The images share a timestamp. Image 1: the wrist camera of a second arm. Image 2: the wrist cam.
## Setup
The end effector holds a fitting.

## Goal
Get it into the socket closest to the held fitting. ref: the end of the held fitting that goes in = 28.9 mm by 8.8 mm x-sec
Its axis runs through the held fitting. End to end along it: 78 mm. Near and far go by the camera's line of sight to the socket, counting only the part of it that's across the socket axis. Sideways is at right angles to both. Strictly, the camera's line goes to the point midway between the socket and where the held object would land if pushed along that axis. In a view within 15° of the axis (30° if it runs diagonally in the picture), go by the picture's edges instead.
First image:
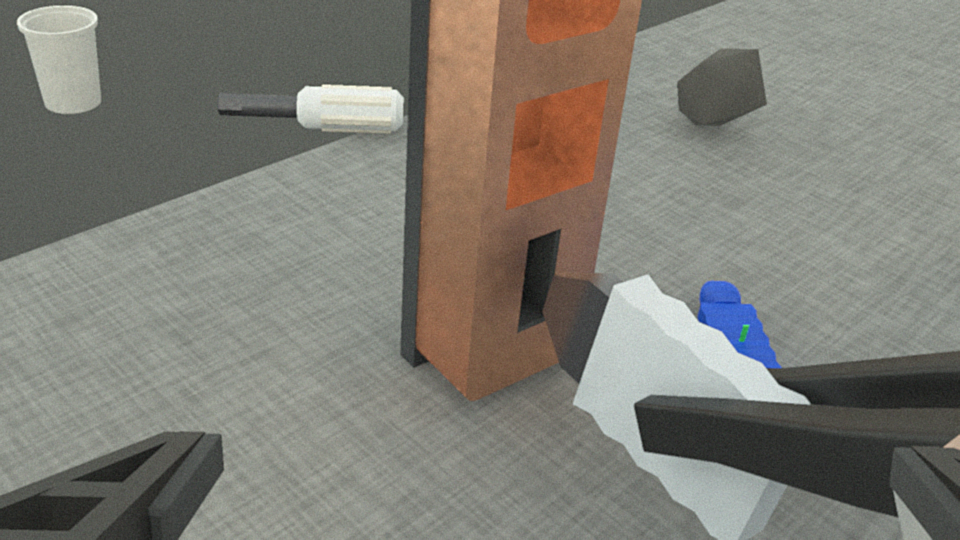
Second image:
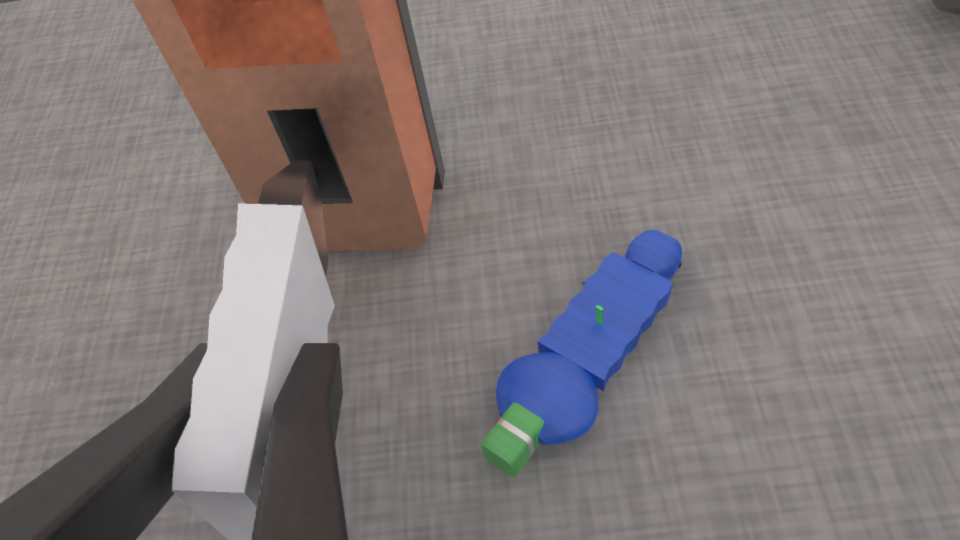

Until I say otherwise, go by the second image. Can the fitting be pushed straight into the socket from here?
Not yet. Tilt the fitting's rear end 2° to the left and 3° toward the viewer, pivoting on its tip. Twist it 7° anticlockwise, as seen from its rear end. Then slide it straight in.
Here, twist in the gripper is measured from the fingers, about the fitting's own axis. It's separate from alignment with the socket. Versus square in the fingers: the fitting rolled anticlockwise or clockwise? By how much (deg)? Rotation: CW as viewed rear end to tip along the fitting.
0°
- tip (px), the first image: (553, 292)
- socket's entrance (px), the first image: (538, 281)
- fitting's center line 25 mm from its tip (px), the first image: (616, 346)
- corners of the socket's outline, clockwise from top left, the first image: (530, 242), (558, 231), (546, 318), (519, 329)
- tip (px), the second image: (307, 177)
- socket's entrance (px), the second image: (312, 159)
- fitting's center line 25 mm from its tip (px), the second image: (289, 269)
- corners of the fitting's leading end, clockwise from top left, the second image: (294, 160), (310, 160), (320, 194), (304, 194)
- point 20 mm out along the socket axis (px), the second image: (295, 226)
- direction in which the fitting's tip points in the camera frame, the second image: [0.04, -0.84, 0.53]
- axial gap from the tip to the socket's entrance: 6.0 mm
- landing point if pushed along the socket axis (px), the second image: (312, 159)
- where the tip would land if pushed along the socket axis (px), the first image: (539, 281)
